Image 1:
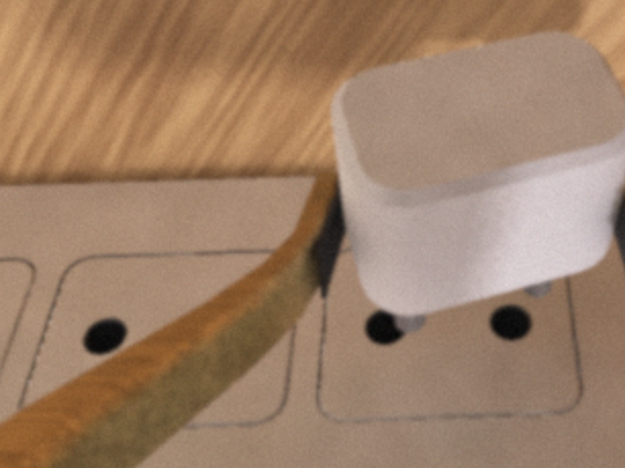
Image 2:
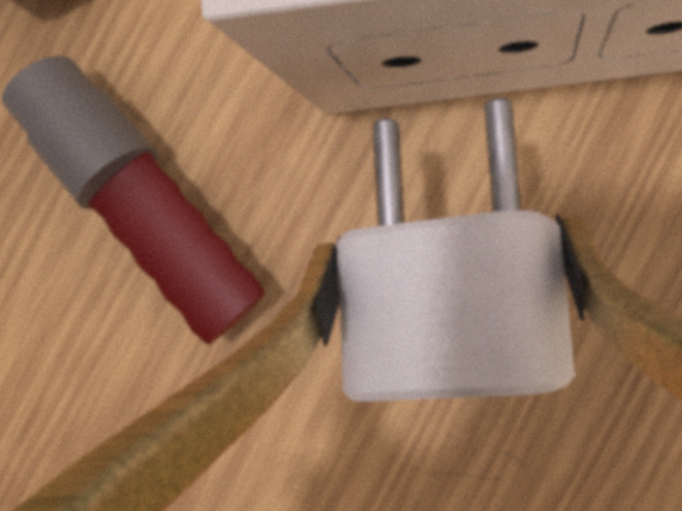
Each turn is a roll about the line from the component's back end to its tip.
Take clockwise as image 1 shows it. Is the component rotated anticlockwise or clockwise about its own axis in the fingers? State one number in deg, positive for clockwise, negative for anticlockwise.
-18
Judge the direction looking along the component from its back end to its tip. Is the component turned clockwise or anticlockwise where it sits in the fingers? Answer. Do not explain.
anticlockwise
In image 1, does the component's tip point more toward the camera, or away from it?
away
